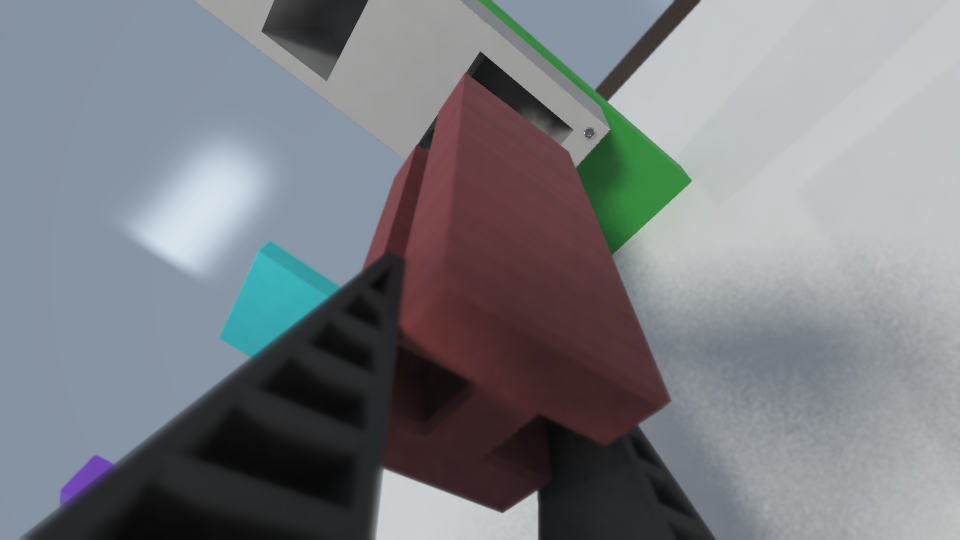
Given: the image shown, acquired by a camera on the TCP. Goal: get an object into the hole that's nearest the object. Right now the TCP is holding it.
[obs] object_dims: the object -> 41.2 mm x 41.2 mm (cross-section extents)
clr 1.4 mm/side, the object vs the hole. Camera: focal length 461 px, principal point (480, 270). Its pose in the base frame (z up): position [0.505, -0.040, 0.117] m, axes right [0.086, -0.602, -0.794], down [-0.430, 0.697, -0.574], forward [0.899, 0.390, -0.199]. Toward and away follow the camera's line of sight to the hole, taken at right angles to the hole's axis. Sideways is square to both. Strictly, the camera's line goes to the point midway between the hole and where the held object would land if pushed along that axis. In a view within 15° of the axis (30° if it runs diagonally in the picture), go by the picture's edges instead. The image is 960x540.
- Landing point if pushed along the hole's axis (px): (491, 140)
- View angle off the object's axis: 23°
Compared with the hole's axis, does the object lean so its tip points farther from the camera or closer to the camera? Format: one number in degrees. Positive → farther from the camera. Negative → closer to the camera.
-2
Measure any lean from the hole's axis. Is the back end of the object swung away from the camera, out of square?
Yes
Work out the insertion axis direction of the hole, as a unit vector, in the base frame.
[1.00, -0.09, 0.00]
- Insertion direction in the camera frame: [0.14, -0.49, 0.86]
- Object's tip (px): (480, 163)
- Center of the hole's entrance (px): (491, 139)
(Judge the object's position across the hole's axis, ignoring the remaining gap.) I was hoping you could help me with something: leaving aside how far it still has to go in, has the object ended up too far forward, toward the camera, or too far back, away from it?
back
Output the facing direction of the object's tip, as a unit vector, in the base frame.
[0.98, -0.09, 0.18]
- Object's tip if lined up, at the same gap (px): (481, 161)
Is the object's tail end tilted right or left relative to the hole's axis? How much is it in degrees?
Right, 10°
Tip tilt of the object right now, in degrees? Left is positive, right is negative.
+10°
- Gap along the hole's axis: 0.0298 m
